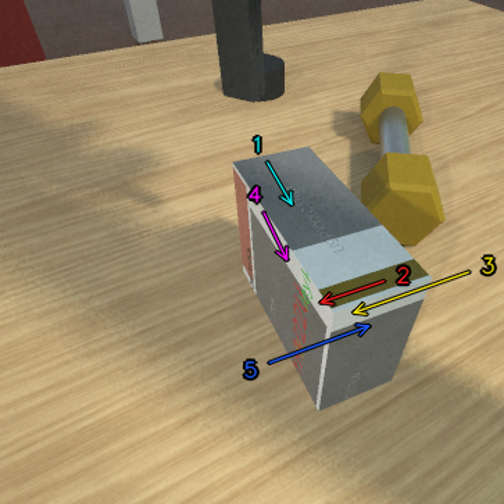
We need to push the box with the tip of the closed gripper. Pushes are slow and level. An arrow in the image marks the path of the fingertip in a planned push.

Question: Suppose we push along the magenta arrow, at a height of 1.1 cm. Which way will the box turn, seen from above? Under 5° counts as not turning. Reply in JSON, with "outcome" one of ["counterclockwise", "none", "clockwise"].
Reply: {"outcome": "none"}
